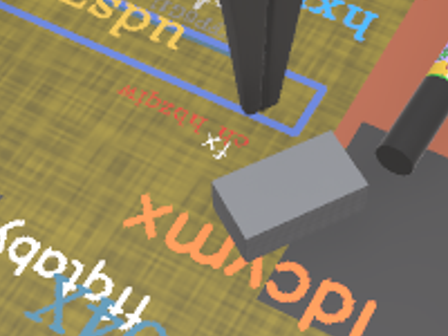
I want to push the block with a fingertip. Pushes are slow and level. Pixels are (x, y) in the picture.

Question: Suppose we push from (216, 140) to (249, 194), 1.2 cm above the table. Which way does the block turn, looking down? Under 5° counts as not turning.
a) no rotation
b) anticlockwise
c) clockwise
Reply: b
